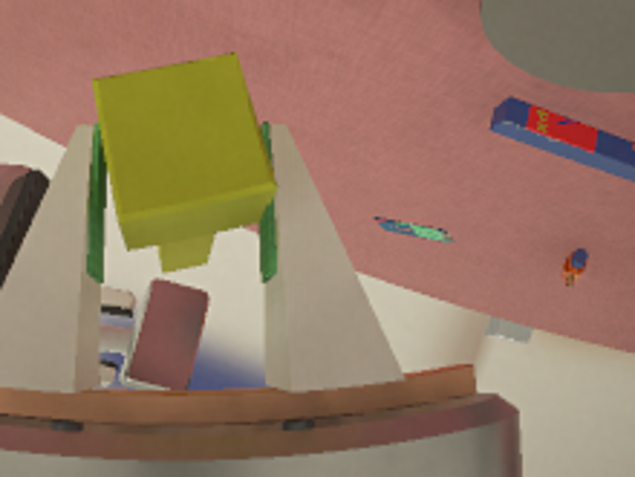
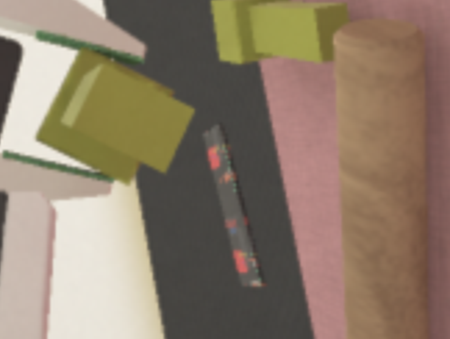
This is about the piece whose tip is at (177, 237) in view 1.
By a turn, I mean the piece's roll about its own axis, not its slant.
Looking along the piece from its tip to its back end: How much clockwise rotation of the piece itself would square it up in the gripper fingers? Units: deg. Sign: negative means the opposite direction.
-12.4
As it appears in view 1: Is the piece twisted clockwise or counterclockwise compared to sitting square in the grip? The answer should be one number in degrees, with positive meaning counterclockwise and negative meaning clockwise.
12.4
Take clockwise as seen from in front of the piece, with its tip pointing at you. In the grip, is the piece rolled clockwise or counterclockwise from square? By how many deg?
clockwise, 12.4°
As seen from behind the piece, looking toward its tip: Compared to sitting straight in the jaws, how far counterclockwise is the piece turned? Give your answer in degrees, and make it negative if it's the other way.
12.4
